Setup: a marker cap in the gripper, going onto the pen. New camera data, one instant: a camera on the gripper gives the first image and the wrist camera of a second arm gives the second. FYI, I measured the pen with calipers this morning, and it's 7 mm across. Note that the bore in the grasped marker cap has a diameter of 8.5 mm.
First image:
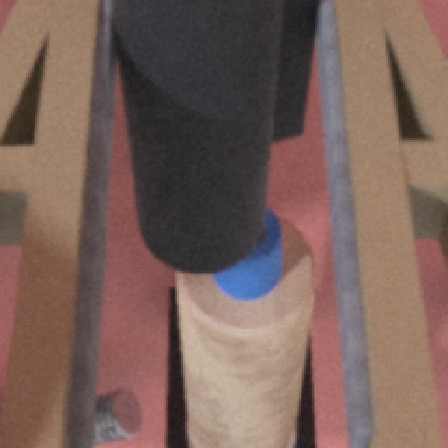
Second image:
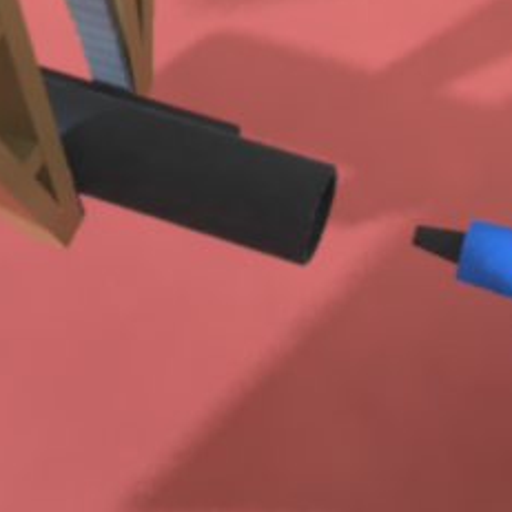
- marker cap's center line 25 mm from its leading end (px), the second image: (87, 142)

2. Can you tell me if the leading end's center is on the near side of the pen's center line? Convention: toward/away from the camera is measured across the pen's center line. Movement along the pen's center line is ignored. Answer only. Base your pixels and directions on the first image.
yes

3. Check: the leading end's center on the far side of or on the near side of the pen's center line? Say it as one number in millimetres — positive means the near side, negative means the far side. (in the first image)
6
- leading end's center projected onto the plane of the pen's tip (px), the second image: (405, 240)
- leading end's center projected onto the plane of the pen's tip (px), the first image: (203, 264)
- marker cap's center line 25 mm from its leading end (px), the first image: (198, 34)
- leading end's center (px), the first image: (201, 217)
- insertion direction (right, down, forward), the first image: [-0.02, 0.61, 0.79]
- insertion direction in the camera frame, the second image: [0.94, 0.26, -0.23]
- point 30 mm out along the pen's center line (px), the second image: (143, 156)
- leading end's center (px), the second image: (321, 216)
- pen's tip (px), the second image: (414, 234)
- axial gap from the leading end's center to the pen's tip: 8 mm
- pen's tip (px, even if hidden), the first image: (248, 203)

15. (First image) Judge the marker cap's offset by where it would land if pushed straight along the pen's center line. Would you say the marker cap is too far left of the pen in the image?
Yes

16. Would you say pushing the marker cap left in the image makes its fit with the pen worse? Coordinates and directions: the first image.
Yes

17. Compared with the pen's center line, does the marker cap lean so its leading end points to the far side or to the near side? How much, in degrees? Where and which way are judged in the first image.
far side, 2°

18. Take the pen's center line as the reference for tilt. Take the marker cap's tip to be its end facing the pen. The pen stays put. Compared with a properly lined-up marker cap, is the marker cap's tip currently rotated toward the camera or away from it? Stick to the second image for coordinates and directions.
The tip is rotated 2° away from the camera.

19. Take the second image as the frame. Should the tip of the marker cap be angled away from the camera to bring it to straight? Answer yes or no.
no

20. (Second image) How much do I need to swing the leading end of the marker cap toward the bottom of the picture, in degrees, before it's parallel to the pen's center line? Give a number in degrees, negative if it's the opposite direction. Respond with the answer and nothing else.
-1

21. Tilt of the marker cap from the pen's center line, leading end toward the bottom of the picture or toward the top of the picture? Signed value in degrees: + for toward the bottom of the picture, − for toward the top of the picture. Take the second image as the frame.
1
